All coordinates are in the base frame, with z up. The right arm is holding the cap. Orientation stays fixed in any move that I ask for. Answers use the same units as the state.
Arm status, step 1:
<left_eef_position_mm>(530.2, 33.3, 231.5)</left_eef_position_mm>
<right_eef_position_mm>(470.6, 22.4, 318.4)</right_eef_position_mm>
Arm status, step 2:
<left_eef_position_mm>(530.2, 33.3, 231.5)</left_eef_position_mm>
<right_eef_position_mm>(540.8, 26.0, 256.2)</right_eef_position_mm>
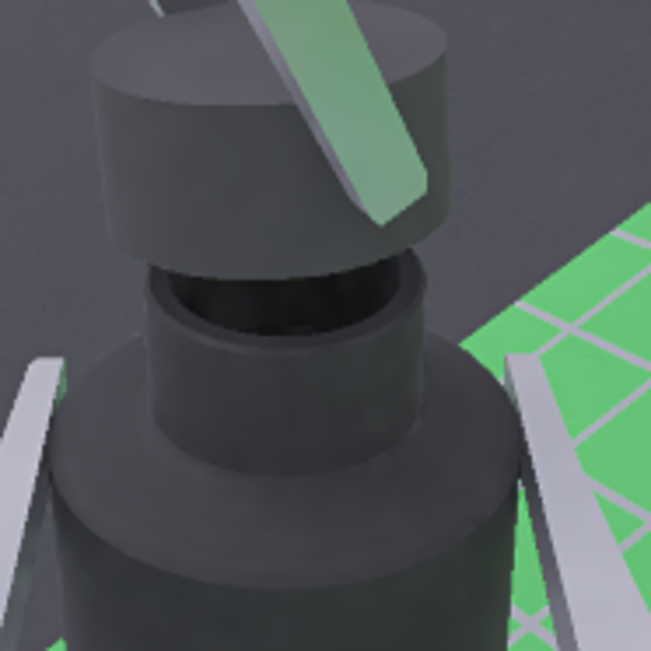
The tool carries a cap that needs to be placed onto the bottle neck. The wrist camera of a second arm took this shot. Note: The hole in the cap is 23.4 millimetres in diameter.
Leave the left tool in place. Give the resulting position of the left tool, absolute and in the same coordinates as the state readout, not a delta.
(530.2, 33.3, 231.5)
